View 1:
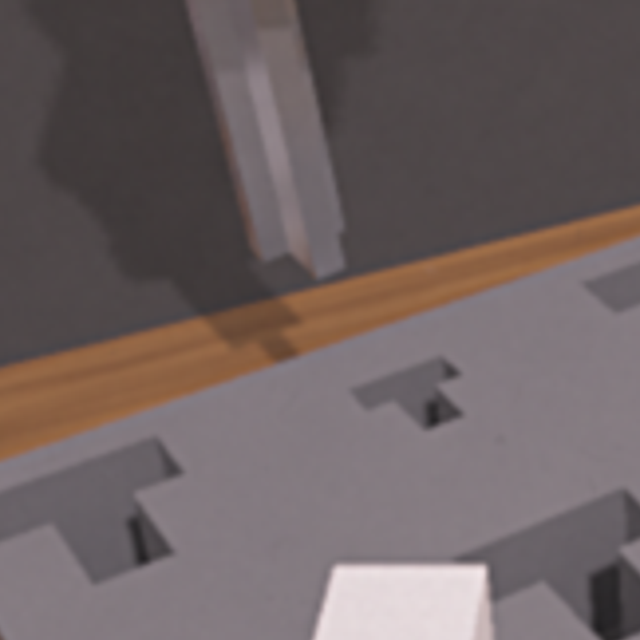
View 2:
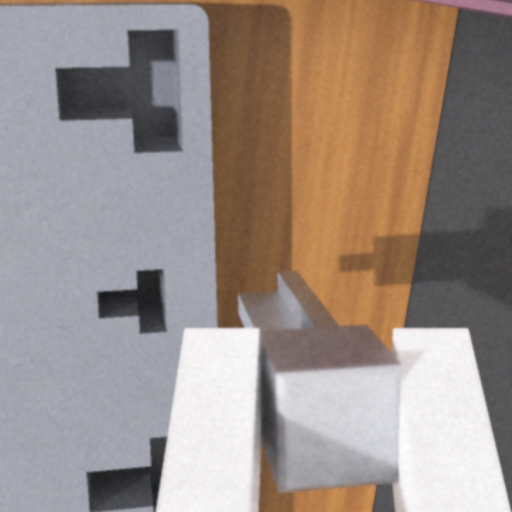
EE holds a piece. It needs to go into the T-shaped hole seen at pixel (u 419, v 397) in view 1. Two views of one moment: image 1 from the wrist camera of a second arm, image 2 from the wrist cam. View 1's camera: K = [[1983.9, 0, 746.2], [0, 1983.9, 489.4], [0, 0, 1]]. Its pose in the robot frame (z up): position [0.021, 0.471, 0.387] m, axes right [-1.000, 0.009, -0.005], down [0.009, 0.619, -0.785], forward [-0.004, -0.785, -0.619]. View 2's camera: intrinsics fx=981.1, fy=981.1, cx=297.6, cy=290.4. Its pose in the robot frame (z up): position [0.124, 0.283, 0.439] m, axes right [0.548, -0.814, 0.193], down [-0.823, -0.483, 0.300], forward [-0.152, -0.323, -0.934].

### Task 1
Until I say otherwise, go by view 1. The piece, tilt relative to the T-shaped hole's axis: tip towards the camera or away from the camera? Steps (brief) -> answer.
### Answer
If it were straight, the piece would be seen about 59° from end-on
It's seen about 57° from end-on
Its tail end leans 59 - 57 = 2° towards the camera, so its tip points away from the camera
=> Away

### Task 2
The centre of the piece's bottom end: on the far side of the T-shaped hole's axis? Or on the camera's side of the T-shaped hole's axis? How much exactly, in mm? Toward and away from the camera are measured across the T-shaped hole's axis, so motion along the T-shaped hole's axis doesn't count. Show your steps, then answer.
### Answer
View 1: tip at (311, 253), T-shaped hole at (419, 397)
View 2: tip at (268, 301), T-shaped hole at (131, 302)
Let g be the gap along the axis, d the offset away from view 1's camera, and s the offset to the right in view 1
s ≈ -12.3 mm
In view 1 it looks 23.4 mm out along the axis: 0.82 g + 0.57 d + 0.02 s = 23.4
In view 2 it looks 30.1 mm across the axis (right is positive): 0.91 d - 0.41 s = 30.1
Solving: g = 9.7 mm, d = 27.5 mm
=> Far side, 27.5 mm
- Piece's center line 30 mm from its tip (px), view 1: (269, 76)
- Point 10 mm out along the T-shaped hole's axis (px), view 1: (411, 339)
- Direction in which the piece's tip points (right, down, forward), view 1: [0.05, 0.74, 0.67]
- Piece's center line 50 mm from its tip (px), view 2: (306, 370)
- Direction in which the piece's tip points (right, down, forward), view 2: [-0.17, -0.23, 0.96]
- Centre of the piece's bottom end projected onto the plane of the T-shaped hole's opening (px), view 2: (261, 288)
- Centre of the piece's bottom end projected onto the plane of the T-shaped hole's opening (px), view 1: (320, 306)
